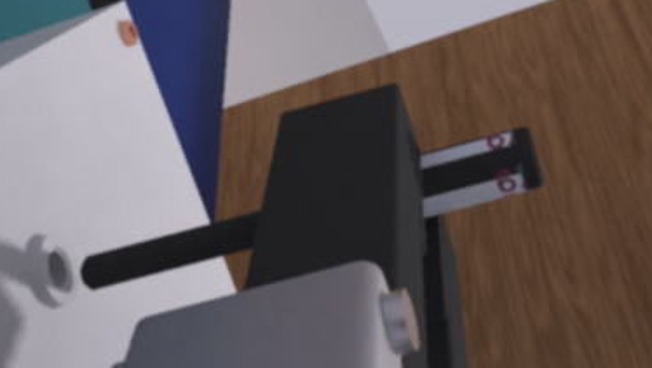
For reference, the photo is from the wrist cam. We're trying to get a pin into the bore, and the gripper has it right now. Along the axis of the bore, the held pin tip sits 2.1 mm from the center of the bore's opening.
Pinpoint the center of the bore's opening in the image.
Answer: [60, 268]

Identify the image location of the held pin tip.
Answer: [85, 274]

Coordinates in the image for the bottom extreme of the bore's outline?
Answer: [64, 286]

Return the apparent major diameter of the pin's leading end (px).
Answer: 23

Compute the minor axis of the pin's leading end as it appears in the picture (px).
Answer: 10

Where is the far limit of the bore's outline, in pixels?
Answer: [69, 265]

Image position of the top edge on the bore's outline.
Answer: [56, 250]

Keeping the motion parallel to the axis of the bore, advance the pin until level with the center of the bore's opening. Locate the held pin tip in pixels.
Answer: [71, 279]

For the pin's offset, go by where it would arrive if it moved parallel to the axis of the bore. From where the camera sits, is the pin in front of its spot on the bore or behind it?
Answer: behind

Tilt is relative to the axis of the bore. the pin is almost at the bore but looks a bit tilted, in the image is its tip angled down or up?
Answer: its tip is angled up.

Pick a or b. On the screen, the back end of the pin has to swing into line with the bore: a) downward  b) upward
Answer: b

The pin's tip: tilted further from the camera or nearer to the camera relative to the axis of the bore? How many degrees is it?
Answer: 2° nearer

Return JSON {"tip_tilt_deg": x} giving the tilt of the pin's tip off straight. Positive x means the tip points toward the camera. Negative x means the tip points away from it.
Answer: {"tip_tilt_deg": 2}
